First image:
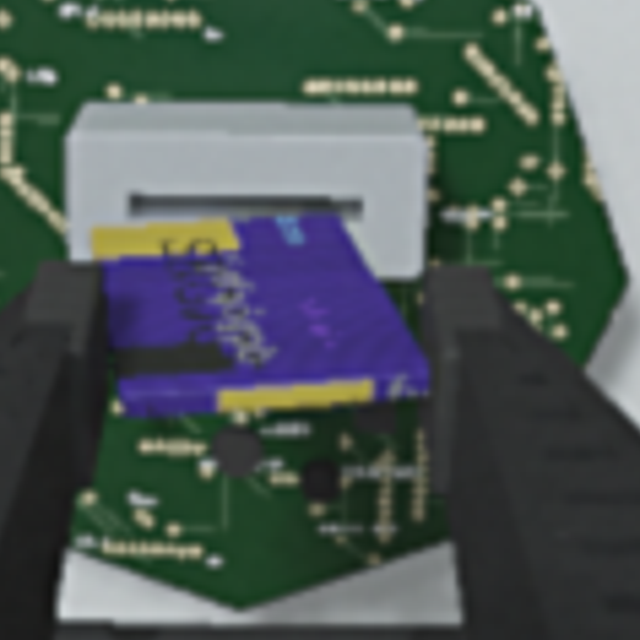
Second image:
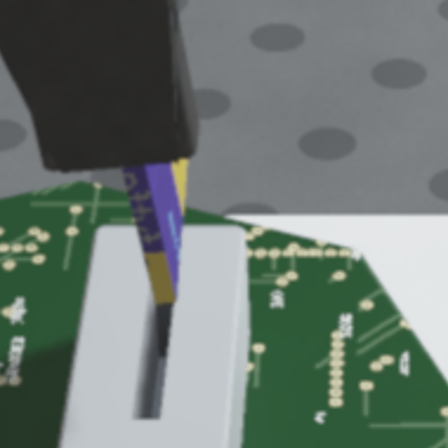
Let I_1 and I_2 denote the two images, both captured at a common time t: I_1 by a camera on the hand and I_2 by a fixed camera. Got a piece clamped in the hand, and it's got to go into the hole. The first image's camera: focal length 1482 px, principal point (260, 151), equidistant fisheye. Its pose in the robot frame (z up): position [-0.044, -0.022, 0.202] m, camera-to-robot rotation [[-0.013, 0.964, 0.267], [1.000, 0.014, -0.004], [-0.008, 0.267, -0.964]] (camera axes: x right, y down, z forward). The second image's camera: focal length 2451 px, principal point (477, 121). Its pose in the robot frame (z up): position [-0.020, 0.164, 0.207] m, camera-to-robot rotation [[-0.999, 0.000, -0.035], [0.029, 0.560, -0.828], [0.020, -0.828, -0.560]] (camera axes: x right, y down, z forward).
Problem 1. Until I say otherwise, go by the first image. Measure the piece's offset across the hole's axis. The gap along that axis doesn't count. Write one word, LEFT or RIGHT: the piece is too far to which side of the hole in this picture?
LEFT

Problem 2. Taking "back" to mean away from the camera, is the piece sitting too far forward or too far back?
too far forward

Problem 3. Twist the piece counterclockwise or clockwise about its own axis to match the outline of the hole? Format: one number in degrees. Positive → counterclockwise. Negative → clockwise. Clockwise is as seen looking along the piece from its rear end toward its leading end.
0

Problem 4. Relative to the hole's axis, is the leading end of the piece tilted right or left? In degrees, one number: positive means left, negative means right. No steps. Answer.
11

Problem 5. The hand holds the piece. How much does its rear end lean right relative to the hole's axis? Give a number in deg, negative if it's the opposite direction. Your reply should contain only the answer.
11

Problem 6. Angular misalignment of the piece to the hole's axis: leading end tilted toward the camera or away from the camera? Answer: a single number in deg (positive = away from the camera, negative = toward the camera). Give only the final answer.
-4
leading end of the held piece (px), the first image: (215, 229)
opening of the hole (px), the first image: (246, 208)
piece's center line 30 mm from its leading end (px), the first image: (274, 384)
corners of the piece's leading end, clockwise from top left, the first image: (89, 225), (338, 212), (337, 232), (89, 246)
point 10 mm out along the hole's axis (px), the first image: (244, 238)
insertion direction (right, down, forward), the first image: [0.01, -0.27, 0.96]
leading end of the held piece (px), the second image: (173, 209)
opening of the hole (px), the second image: (156, 337)
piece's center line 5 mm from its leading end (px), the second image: (165, 174)
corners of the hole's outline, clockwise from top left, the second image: (152, 261), (179, 261), (160, 420), (131, 420)
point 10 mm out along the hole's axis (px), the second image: (150, 256)
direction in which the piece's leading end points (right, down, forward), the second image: [0.07, 0.70, 0.71]
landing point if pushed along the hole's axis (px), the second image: (180, 319)
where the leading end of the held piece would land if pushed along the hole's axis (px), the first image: (220, 188)

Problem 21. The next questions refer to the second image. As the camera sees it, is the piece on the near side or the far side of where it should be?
the far side

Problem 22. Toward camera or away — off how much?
2.5 mm away from the camera.
